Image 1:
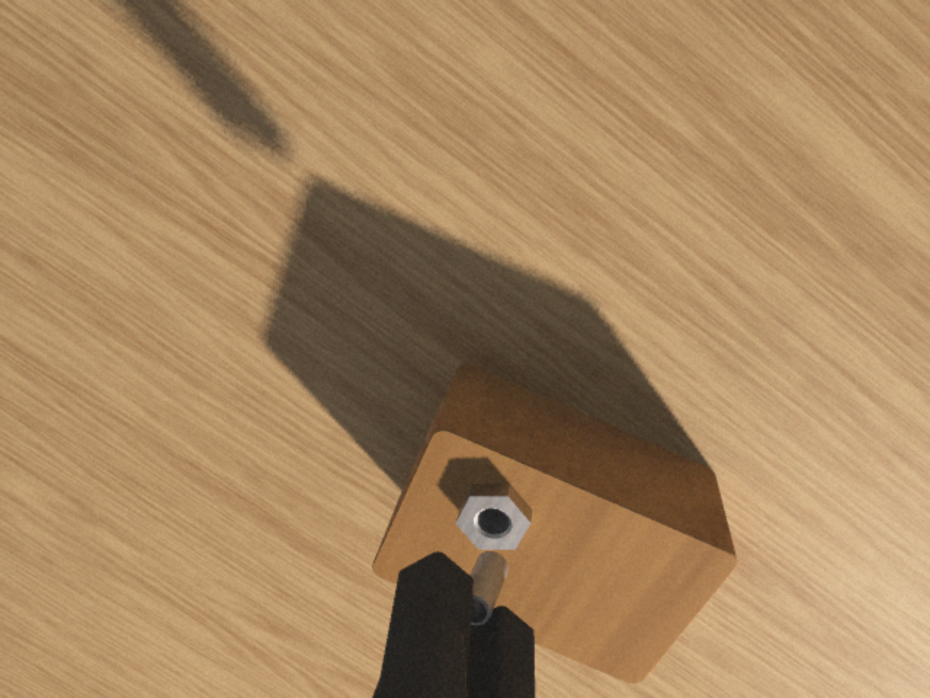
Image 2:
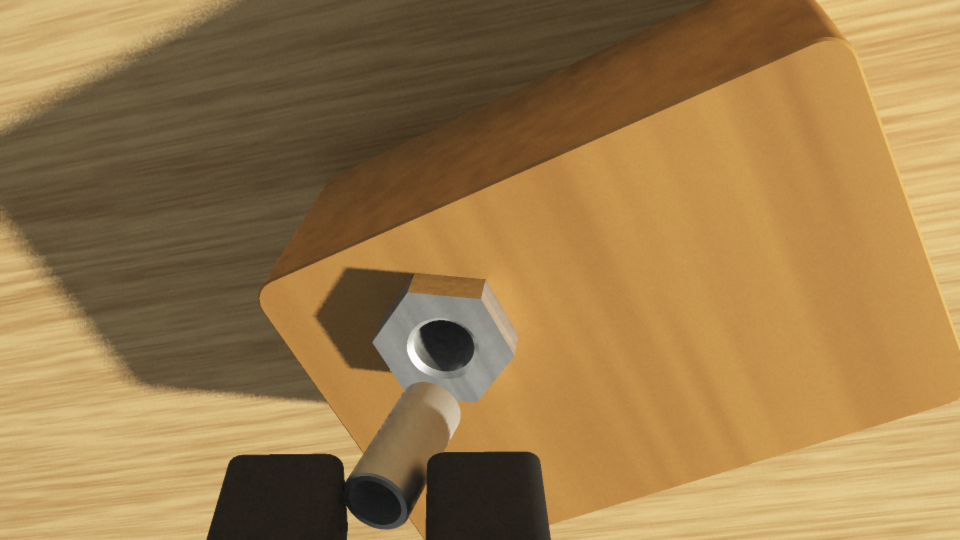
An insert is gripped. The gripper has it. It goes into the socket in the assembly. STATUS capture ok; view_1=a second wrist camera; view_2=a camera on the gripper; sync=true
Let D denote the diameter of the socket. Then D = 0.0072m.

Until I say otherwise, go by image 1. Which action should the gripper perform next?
Tilt the insert's tail end 7.8 degrees right and 7.4 degrees to the far side, pivoting on its leading end. Shift the insert 2 mm left and 1 mm to the far side. Then guide it straight in.
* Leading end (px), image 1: (492, 565)
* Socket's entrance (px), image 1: (492, 523)
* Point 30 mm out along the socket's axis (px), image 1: (471, 631)
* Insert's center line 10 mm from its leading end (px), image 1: (479, 595)
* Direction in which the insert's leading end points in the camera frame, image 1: [0.28, -0.29, 0.92]
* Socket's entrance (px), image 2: (443, 349)
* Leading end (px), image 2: (430, 408)
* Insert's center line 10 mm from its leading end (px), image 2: (394, 470)
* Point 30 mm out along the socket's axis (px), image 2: (392, 537)
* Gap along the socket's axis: 13 mm
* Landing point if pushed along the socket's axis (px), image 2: (448, 338)
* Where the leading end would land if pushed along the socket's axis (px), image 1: (500, 522)

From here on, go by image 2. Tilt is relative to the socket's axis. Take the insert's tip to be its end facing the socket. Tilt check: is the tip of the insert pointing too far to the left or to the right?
right

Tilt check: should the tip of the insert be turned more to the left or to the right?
left
